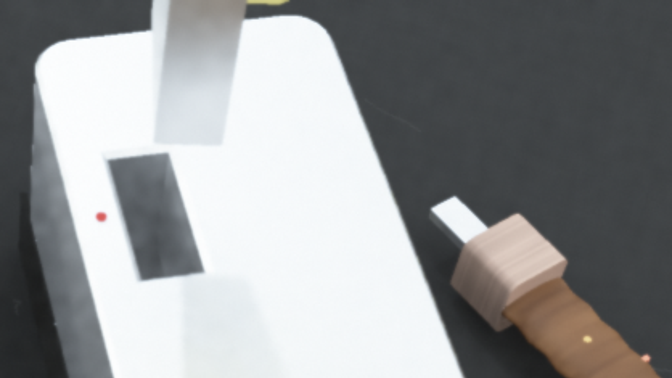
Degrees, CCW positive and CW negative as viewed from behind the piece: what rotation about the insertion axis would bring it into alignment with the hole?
12°
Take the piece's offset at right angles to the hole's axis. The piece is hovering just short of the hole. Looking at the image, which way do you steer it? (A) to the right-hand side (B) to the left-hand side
B
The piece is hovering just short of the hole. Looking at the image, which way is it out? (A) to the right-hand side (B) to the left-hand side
A
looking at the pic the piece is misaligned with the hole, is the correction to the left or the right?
to the left
